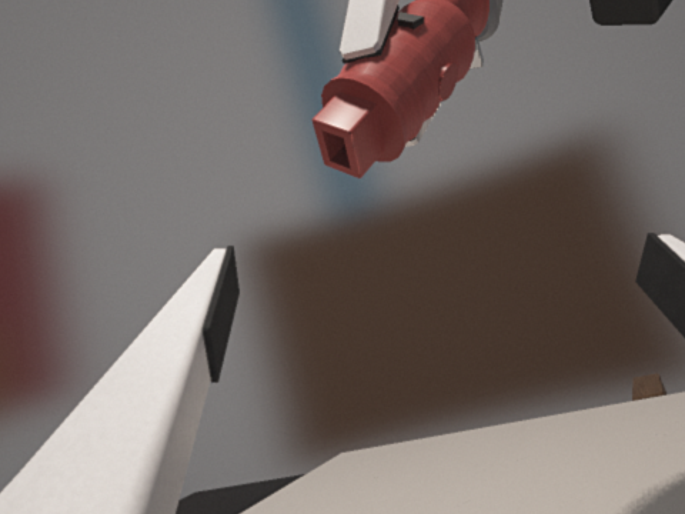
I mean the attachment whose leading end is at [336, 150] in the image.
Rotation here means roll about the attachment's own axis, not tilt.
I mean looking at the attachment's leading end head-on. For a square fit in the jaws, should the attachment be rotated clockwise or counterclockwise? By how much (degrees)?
Counterclockwise, 14°
